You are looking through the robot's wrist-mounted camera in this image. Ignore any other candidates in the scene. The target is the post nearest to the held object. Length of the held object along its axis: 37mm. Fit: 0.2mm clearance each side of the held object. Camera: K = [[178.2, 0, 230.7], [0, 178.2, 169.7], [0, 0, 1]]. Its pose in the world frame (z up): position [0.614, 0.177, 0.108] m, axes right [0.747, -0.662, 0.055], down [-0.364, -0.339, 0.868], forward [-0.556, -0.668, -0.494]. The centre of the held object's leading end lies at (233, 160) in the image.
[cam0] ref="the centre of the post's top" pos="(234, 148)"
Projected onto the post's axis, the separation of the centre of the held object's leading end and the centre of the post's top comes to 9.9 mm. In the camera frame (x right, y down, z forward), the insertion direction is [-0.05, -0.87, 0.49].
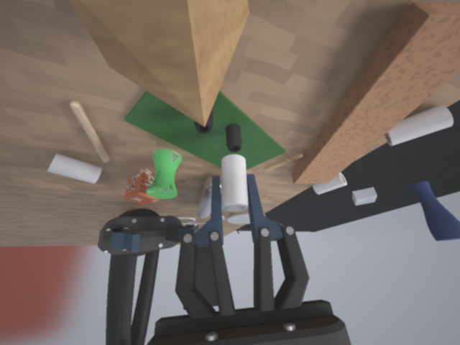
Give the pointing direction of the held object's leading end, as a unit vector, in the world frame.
[0.03, -0.03, -1.00]

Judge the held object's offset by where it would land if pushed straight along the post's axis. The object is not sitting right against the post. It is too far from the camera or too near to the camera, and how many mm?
Too far from the camera, by 2.2 mm.

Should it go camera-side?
Yes.

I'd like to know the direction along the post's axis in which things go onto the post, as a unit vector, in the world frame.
[0.00, 0.00, -1.00]

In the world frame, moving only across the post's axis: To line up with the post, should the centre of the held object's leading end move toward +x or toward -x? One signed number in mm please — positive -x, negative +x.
-2.7

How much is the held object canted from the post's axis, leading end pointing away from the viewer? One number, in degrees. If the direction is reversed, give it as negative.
0.4

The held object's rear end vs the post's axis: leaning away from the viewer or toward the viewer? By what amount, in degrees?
0.4 deg toward

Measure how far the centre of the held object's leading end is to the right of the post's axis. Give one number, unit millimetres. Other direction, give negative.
-1.7
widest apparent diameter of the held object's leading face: 24 px
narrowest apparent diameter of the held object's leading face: 13 px
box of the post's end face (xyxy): [228, 144, 241, 152]
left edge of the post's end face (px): (228, 149)
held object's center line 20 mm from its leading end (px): (234, 184)
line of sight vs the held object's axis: 57.1 deg
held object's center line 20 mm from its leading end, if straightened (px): (235, 184)
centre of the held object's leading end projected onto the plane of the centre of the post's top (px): (232, 150)
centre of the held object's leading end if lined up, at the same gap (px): (235, 159)
